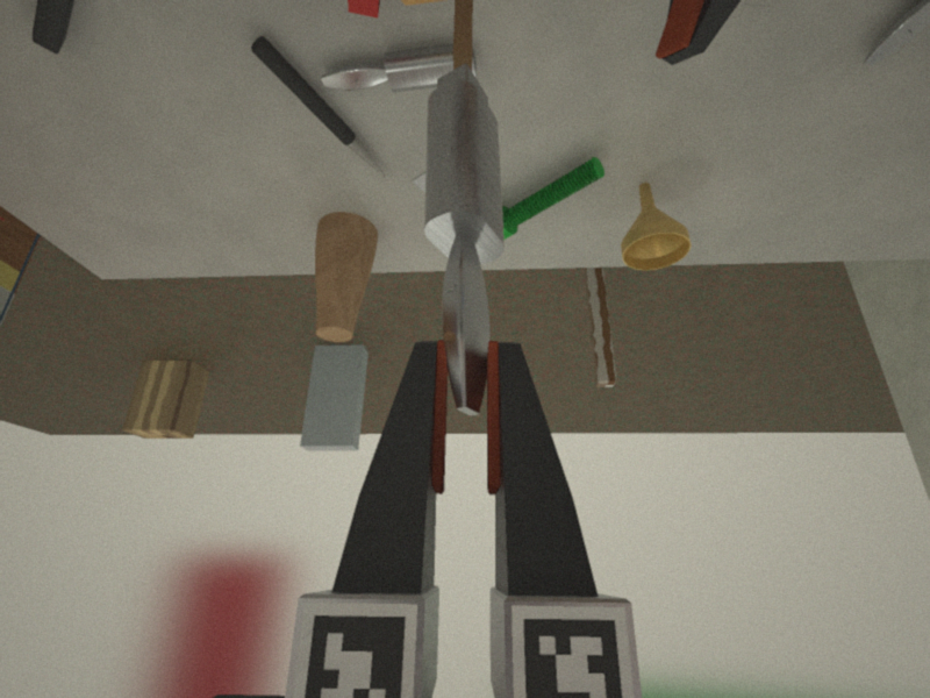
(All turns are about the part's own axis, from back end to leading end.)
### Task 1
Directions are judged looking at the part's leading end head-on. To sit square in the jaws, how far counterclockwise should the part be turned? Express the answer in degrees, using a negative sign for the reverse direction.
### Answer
30
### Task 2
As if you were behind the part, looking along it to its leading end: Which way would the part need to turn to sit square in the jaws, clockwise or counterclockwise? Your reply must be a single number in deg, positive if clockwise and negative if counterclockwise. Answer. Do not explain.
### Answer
30
